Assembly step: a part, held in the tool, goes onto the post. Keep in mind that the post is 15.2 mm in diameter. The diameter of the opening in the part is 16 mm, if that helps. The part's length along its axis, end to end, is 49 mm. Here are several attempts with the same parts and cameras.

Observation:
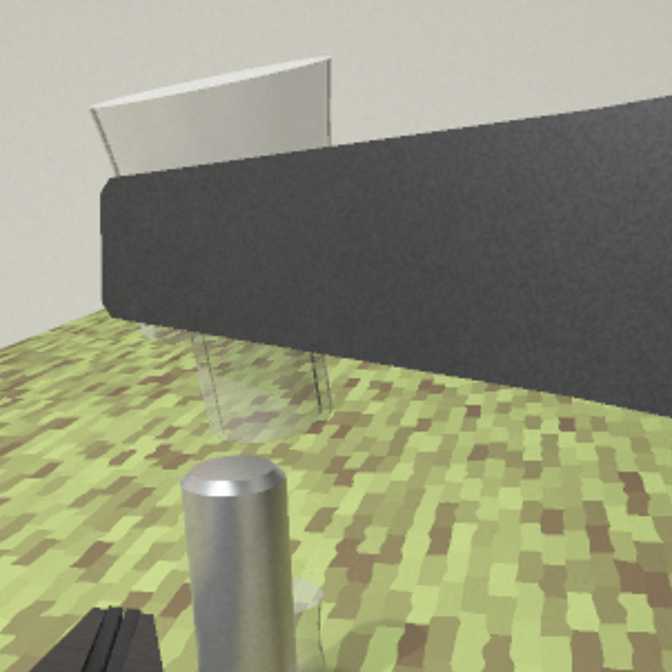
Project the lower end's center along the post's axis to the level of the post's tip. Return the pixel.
(272, 436)

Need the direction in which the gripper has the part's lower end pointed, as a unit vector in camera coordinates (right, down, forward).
[0.19, 0.88, 0.43]

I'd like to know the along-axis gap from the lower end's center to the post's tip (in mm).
3

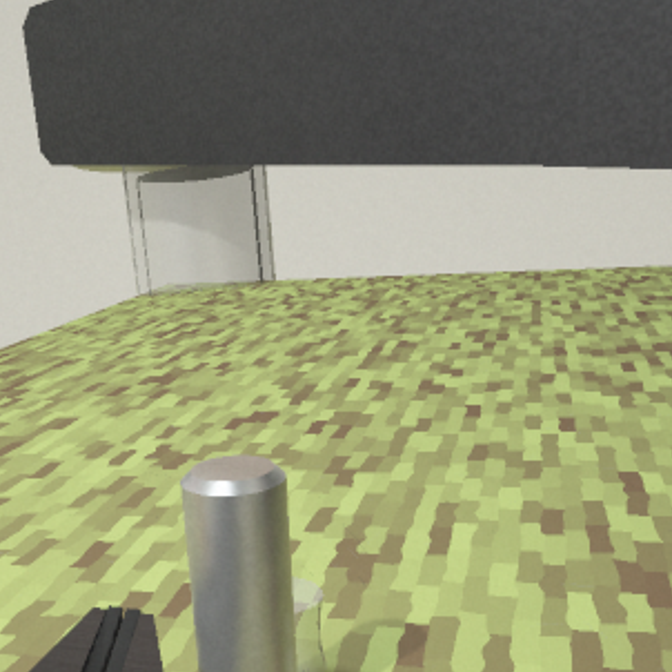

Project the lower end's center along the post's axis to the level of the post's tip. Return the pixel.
(220, 458)

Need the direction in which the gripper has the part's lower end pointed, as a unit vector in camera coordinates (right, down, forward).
[0.10, 0.97, 0.20]

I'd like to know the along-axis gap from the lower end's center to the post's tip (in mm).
25

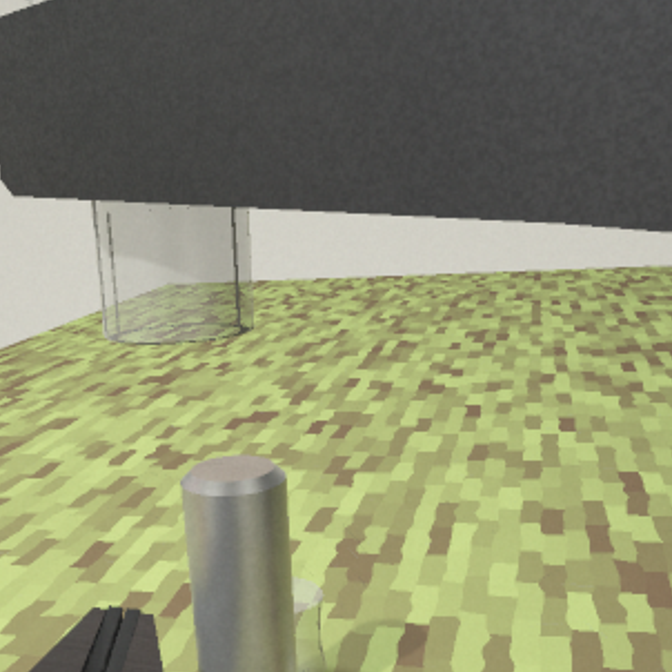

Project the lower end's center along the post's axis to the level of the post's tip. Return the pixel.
(193, 483)

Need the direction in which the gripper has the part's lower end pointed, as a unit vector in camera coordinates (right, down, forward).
[0.06, 0.95, 0.29]

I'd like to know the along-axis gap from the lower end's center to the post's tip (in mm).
21

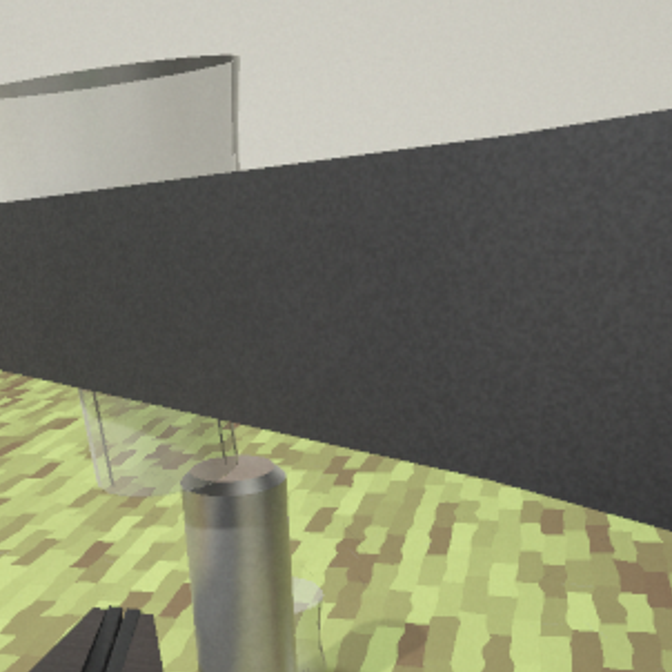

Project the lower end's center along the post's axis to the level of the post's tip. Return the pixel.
(169, 486)

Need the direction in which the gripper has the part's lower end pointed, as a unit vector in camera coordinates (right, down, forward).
[0.14, 0.92, 0.36]

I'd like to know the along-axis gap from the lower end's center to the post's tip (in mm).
2

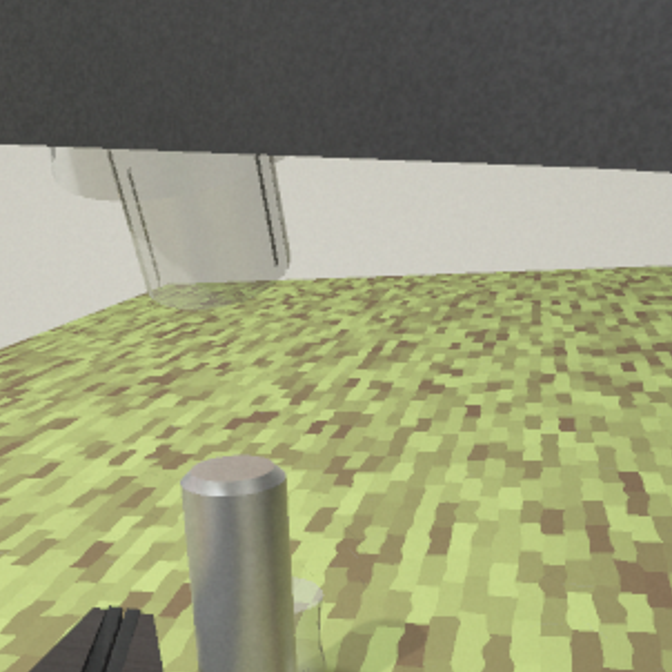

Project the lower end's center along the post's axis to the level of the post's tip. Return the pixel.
(233, 471)

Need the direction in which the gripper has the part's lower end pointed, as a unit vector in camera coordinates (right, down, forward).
[0.19, 0.73, 0.66]

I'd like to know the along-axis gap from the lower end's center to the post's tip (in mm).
28

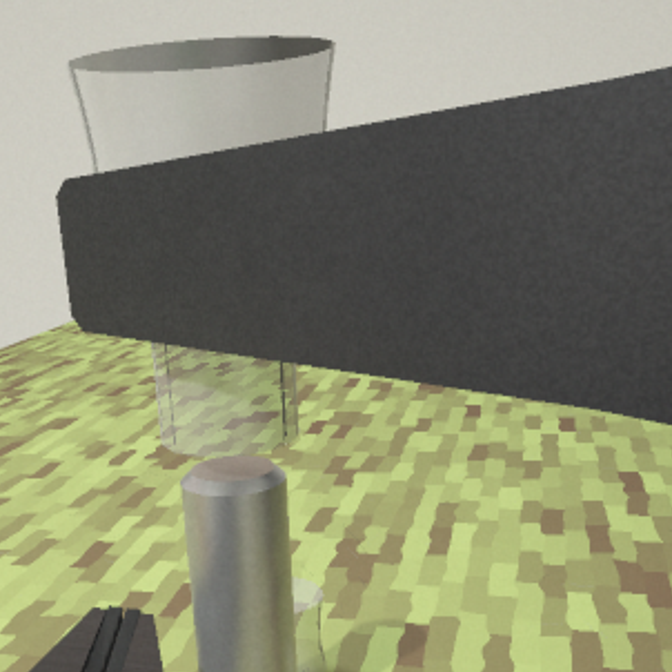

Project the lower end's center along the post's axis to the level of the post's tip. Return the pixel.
(232, 467)

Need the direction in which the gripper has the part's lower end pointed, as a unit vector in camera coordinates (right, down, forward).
[0.07, 0.94, 0.33]

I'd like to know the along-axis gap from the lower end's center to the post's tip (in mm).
5

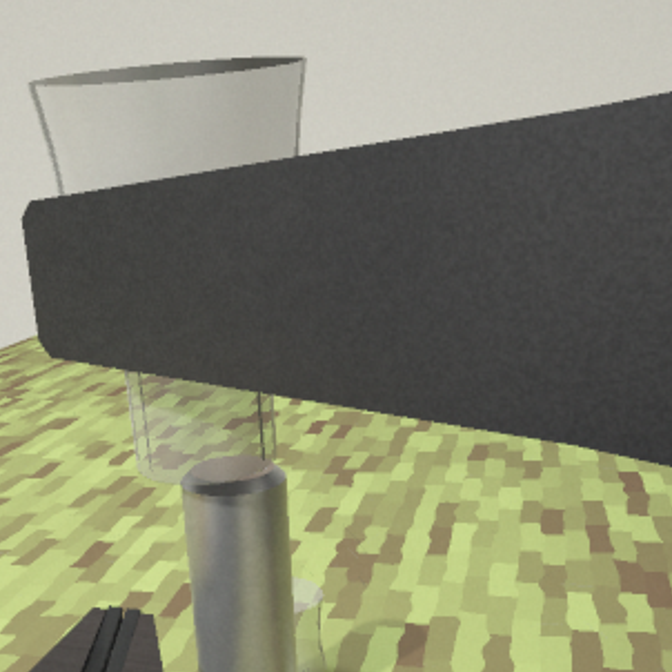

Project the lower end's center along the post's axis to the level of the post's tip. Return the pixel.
(208, 477)

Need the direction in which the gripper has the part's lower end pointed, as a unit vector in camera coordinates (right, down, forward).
[0.09, 0.93, 0.37]

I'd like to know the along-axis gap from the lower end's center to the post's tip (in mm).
3

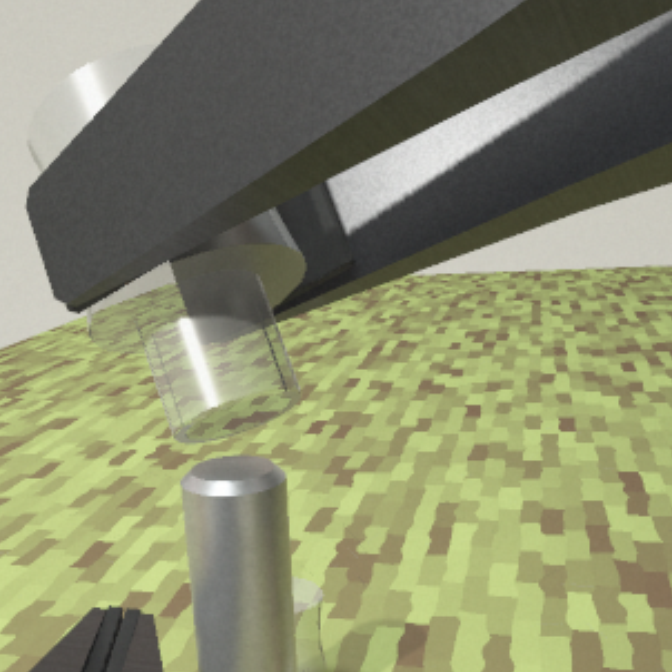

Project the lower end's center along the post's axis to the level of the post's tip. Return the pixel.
(241, 461)

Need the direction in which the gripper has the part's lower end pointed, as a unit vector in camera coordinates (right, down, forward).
[0.32, 0.93, -0.17]

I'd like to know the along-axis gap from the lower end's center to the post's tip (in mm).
7
